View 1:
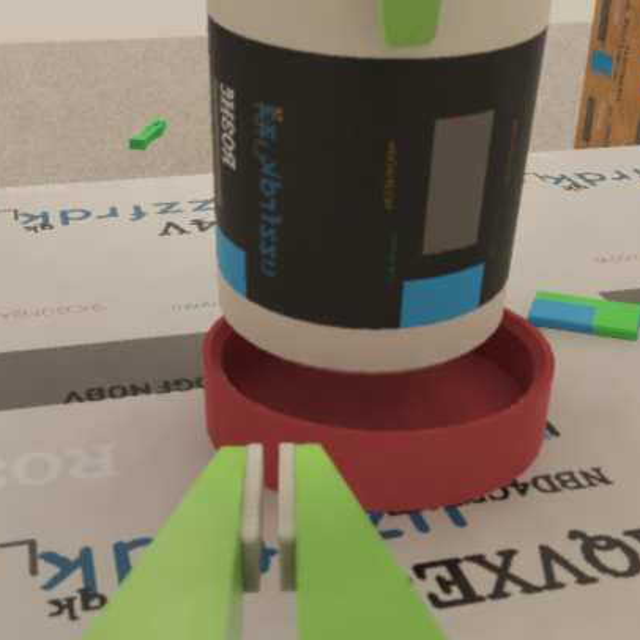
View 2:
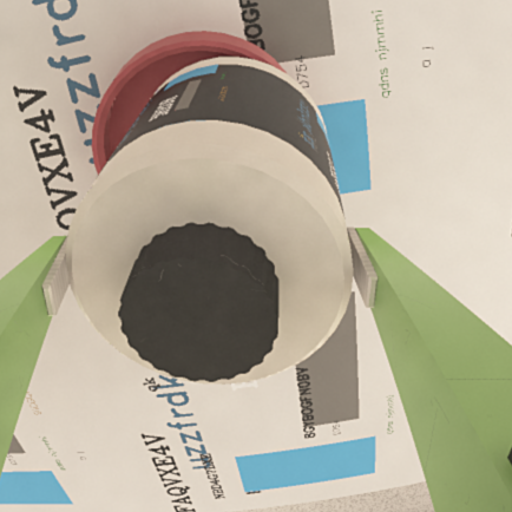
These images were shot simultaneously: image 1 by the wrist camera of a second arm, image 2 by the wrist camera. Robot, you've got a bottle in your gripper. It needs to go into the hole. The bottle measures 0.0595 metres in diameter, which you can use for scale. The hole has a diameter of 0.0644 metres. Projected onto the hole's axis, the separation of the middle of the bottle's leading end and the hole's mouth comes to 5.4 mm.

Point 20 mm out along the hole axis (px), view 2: (199, 175)
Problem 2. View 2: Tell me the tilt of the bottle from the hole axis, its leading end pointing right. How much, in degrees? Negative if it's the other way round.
6
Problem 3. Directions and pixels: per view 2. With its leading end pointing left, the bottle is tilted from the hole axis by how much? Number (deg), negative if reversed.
-6
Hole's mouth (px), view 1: (377, 345)
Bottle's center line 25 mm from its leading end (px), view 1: (366, 190)
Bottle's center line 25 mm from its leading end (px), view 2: (225, 182)
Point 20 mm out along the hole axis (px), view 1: (381, 253)
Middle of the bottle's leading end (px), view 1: (359, 302)
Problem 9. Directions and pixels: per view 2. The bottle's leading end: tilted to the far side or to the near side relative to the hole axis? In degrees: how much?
0°
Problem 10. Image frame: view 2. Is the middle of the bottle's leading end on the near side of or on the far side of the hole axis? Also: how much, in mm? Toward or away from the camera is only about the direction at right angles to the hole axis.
3 mm to the near side
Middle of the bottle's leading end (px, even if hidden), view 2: (232, 148)
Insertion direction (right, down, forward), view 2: [-0.02, -0.51, 0.86]
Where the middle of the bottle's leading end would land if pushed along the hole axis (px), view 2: (231, 142)
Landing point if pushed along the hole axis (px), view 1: (358, 325)
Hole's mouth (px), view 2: (200, 149)
